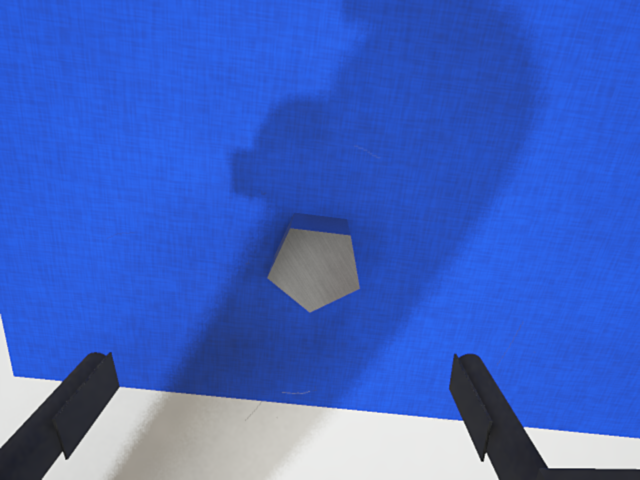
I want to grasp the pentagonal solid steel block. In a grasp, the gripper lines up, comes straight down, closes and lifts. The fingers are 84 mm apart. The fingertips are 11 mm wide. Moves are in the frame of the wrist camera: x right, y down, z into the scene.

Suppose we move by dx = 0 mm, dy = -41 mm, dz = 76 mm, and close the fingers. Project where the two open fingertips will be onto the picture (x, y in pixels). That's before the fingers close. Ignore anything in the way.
[206, 222] and [391, 222]

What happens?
The fingers miss it, and close on air.

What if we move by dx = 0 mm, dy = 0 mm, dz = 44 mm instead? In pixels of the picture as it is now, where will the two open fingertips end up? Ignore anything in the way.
[181, 327] and [408, 328]

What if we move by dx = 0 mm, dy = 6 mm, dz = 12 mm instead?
[139, 376] and [435, 377]
